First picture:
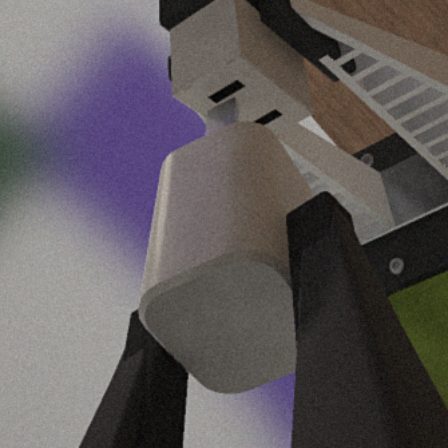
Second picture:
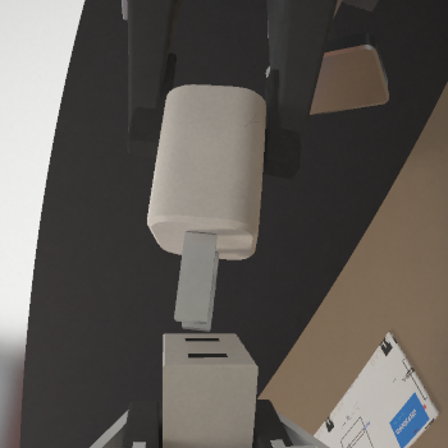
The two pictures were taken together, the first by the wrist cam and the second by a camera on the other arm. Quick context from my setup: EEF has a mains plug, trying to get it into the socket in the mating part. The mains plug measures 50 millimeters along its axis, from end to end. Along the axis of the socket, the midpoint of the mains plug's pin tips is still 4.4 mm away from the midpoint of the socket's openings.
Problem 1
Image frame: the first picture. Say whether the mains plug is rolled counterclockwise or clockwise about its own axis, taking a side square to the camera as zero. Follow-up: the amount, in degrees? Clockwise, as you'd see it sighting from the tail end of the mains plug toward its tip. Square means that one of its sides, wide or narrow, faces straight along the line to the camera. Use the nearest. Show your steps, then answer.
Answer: Across its tip, its midline runs from (225, 135) to (252, 122)
Square to the camera, that would run from (223, 128) to (254, 128)
So it's rolled about 30° counterclockwise
Answer: Counterclockwise, 30 deg
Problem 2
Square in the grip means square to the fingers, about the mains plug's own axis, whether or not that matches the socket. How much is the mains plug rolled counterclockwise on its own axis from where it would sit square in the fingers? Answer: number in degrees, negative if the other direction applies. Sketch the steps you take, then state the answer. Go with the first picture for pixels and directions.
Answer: Across its tip, its midline runs from (225, 135) to (252, 122)
Square in the fingers, that would run from (227, 136) to (251, 120)
So it's rolled about 10° clockwise
Answer: -10
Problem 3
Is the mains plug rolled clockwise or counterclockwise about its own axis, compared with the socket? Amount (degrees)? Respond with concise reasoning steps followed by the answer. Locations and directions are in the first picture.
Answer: Across its tip, its midline runs from (225, 135) to (252, 122)
Matched to the socket, that would run from (227, 136) to (251, 120)
So it's rolled about 10° clockwise
Answer: Clockwise, 10 deg
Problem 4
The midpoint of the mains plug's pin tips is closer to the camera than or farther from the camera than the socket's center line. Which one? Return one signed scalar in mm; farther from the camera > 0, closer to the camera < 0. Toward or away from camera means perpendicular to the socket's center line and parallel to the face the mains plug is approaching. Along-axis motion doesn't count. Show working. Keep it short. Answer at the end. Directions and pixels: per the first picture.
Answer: The first picture: tip at (239, 128), socket at (246, 106)
The second picture: tip at (193, 326), socket at (204, 347)
Let g be the gap along the axis, d the offset away from the first picture's camera, and s the offset to the right in the first picture
s ≈ -2.0 mm
In the first picture it looks 4.3 mm out along the axis: 0.77 g + 0.63 d + 0.01 s = 4.3
In the second picture it looks 4.1 mm out along the axis: 0.97 g - 0.23 d - 0.12 s = 4.1
Solving: g = 4.3 mm, d = 1.5 mm
Answer: +1.5
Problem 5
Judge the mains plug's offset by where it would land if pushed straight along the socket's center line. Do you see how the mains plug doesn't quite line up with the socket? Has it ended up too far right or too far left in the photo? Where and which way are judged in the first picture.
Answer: It's ended up too far left.
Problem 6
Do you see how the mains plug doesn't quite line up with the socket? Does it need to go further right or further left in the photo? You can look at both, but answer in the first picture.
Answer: It needs to go further right.
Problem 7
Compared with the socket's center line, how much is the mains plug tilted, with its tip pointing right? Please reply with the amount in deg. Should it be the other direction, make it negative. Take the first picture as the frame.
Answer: +4
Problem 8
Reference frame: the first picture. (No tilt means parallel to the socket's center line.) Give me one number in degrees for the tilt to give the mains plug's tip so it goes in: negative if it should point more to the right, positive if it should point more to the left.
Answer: +4°
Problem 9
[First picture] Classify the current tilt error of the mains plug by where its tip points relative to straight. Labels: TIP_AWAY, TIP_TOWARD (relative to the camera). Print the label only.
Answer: TIP_AWAY
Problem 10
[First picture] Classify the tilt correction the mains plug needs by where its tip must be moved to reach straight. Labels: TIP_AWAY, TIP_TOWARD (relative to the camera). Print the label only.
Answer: TIP_TOWARD
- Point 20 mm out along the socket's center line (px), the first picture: (257, 189)
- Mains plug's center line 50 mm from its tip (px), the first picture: (238, 329)
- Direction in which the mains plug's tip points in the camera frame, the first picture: [-0.06, -0.48, 0.87]
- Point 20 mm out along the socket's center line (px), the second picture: (206, 249)
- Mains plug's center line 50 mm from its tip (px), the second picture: (217, 116)
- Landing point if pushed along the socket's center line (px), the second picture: (193, 347)
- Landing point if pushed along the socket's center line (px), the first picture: (237, 111)
